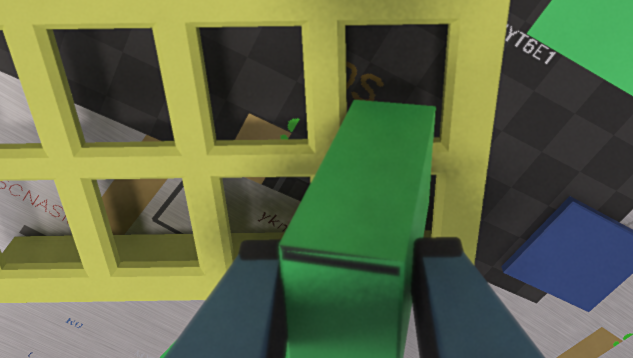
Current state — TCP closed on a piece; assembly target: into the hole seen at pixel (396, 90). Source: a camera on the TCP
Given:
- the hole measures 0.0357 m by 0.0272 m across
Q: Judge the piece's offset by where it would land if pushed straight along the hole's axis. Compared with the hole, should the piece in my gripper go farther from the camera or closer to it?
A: It should go closer to the camera.
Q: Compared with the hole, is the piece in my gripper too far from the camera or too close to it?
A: It's too far from the camera.
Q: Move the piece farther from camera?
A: No
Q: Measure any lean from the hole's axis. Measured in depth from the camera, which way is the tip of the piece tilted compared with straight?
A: Away from the camera
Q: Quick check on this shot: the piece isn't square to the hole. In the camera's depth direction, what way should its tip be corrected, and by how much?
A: Toward the camera, 5°
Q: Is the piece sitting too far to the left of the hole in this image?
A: Yes
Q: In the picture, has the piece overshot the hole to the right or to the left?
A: It has overshot to the left.
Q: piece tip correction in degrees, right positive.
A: -12
